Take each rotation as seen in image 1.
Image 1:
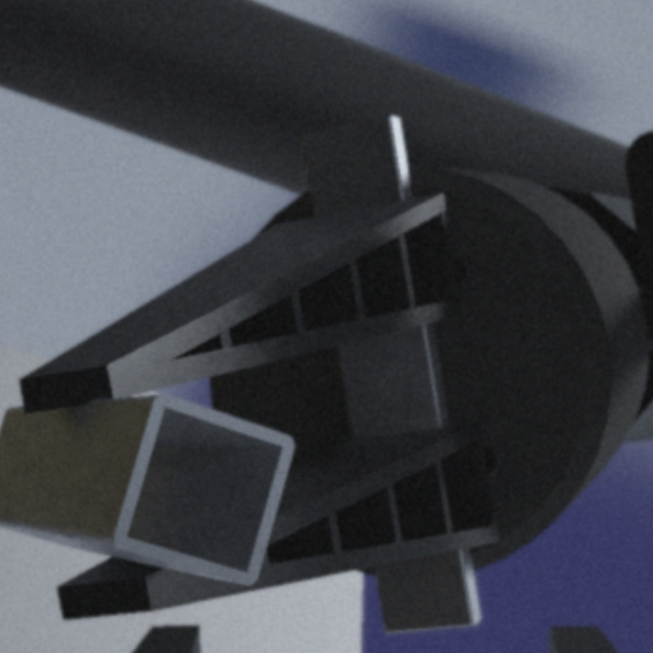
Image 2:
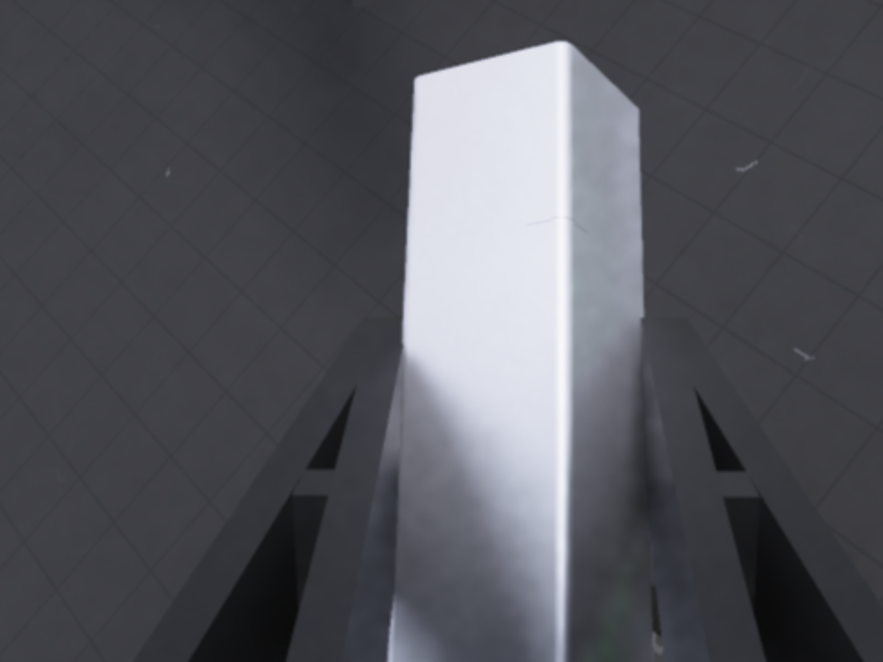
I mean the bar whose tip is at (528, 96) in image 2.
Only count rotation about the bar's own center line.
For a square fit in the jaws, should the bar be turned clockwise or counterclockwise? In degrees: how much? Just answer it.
Counterclockwise, 28°
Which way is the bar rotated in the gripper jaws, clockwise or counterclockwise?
Clockwise
